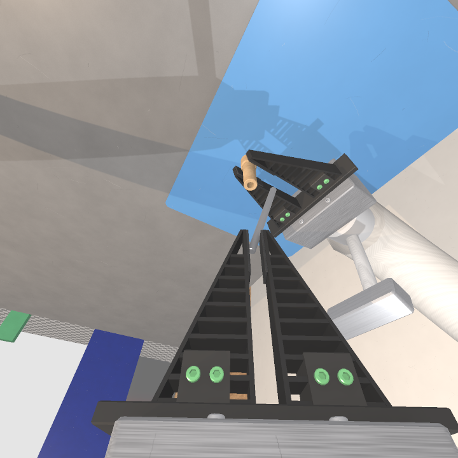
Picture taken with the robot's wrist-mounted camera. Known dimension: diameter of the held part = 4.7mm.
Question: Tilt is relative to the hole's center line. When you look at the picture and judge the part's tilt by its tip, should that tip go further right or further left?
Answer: The tip should go further left.

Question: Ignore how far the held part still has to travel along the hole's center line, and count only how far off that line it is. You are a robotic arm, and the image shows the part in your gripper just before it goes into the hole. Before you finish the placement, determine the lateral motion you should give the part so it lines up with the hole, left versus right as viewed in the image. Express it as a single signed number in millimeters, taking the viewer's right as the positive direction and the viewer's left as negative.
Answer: -16.5 mm

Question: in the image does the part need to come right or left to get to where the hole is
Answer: left
